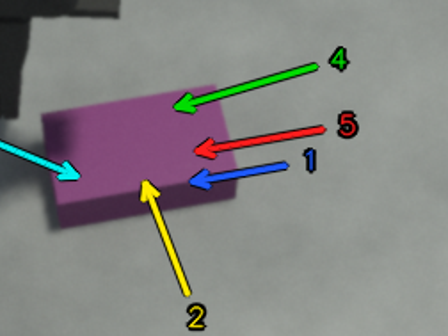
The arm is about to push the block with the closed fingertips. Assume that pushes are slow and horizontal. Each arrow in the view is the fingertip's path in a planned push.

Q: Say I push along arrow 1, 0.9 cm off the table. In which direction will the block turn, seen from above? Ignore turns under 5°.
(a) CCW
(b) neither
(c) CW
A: c
